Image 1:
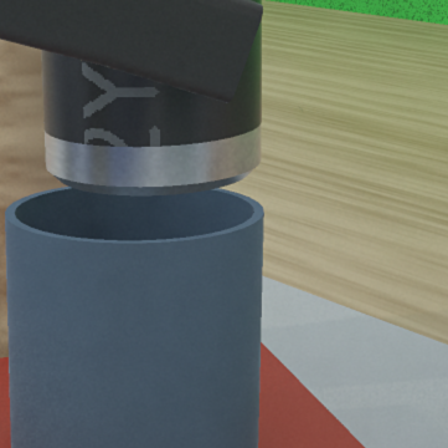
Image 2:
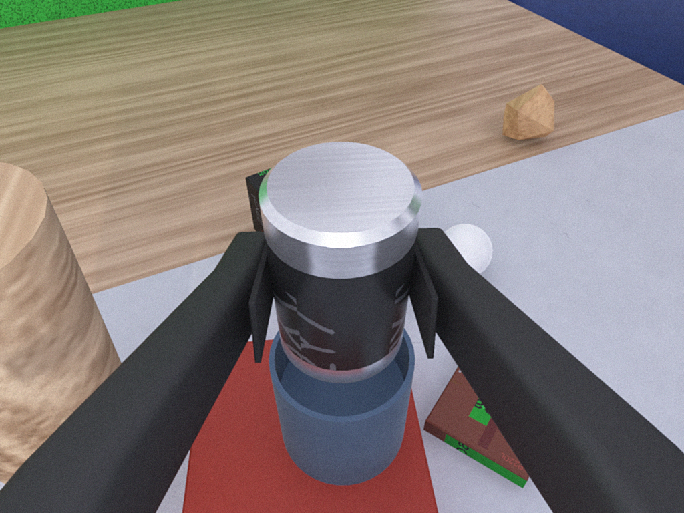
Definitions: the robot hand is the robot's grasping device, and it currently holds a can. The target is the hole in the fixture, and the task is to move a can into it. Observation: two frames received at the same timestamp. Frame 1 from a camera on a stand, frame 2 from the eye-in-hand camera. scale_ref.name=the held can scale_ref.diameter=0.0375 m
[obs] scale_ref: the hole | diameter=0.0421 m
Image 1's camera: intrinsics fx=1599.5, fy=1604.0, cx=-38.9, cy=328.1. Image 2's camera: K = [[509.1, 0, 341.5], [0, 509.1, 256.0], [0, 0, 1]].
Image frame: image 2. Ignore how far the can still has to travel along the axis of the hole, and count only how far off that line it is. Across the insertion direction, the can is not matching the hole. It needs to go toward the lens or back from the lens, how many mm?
Toward the lens, 3.5 mm.
